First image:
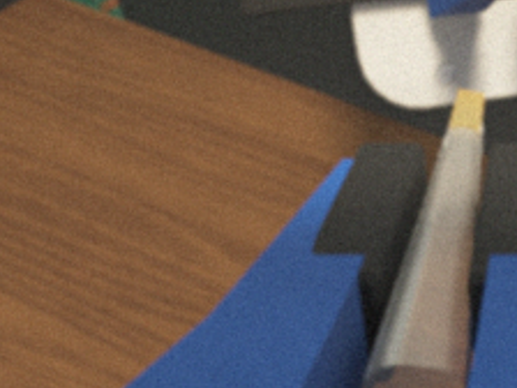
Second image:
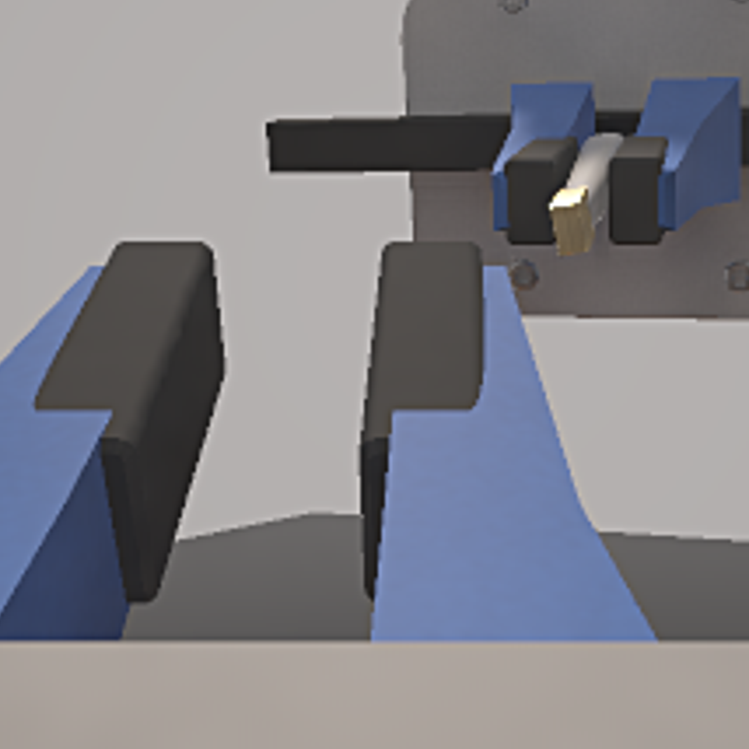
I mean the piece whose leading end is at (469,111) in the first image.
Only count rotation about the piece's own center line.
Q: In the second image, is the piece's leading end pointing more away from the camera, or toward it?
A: toward
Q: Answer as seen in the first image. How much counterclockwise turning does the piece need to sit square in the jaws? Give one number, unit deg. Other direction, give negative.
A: +9
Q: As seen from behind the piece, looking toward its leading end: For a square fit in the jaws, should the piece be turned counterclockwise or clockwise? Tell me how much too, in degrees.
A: counterclockwise, 9 deg
